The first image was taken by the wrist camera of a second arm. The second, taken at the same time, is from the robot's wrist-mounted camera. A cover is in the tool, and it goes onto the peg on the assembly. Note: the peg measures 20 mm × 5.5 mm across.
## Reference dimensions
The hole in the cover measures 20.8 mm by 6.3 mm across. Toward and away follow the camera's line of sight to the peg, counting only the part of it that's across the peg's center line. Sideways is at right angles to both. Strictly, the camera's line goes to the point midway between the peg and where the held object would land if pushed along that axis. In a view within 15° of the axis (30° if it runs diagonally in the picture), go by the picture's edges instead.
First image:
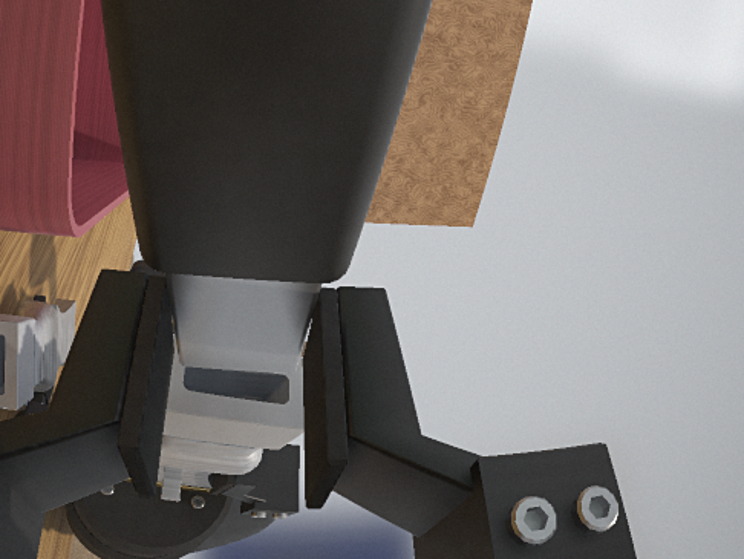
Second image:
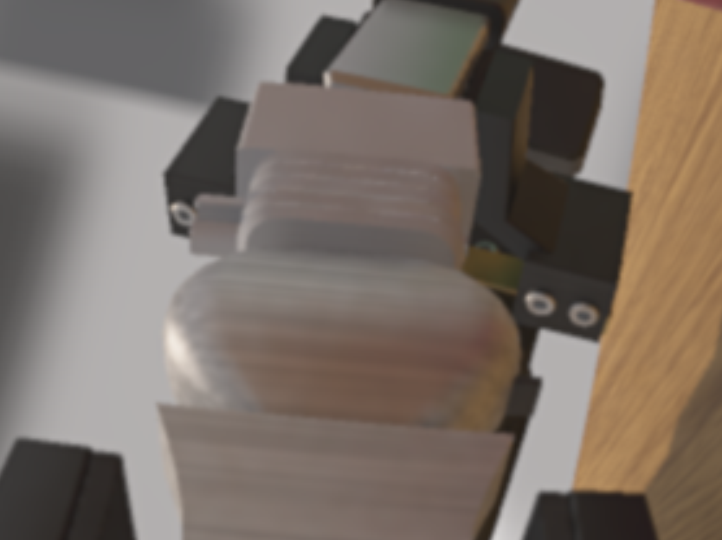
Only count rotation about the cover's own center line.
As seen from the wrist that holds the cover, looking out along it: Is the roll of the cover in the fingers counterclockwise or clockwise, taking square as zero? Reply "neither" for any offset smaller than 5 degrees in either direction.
neither
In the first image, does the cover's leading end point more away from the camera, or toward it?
toward
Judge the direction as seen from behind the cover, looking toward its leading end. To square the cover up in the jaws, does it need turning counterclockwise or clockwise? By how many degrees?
0 degrees
